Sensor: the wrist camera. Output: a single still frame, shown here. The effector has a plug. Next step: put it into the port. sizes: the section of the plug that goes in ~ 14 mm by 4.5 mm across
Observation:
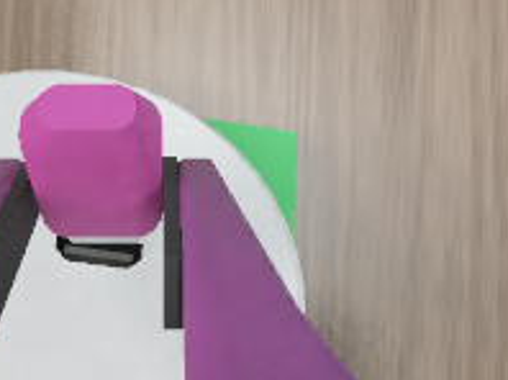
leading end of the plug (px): [105, 229]
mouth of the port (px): [98, 251]
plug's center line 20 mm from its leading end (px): [98, 178]
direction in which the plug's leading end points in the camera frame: [0.00, 0.47, 0.88]
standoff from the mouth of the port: 13.2 mm
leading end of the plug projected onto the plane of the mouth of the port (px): [98, 265]
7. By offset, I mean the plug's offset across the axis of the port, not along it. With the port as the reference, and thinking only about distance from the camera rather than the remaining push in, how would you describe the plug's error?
Closer to the camera than the target
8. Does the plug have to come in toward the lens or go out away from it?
out
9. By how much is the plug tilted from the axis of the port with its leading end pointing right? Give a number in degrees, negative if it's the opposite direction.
7
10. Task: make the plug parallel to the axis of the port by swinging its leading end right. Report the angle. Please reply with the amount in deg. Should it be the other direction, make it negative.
-7
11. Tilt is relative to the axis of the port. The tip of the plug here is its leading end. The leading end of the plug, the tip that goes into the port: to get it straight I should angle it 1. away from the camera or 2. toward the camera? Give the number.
2
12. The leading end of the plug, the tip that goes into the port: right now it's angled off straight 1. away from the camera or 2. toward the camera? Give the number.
1
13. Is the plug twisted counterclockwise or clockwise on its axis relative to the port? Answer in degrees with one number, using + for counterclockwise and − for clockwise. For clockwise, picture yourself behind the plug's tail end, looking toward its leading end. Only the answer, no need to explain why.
6
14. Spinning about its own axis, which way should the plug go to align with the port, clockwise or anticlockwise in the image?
It should go clockwise.
